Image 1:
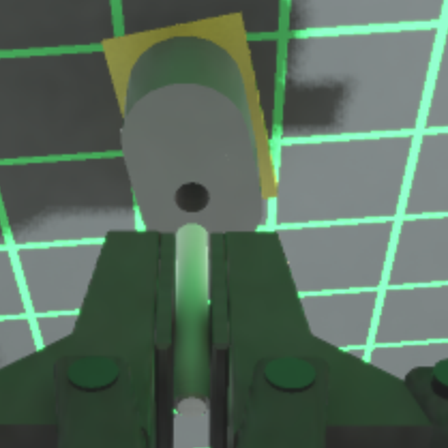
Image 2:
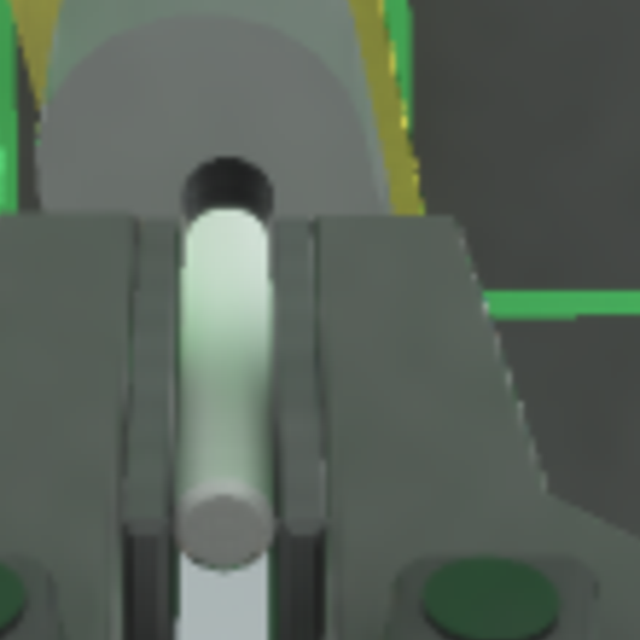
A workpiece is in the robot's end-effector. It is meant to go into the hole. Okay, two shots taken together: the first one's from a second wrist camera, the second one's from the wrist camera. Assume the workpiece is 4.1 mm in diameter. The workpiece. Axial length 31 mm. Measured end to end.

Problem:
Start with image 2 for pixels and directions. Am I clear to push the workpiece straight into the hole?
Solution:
Not yet. Swing the workpiece's tail end 5° away from the viewer, pivoting on its leading end. Shift the workpiece 1.2 mm away from the viewer. Then push it straight in.
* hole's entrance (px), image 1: (192, 197)
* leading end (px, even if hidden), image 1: (191, 233)
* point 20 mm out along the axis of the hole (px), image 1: (191, 280)
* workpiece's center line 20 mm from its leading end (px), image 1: (191, 337)
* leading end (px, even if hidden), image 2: (227, 242)
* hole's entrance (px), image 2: (227, 199)
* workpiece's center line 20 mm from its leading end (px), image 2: (224, 412)
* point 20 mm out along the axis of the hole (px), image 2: (226, 389)
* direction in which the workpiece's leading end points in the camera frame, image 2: [0.00, -0.34, 0.94]
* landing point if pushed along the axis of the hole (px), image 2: (227, 178)
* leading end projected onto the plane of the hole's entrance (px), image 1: (192, 204)
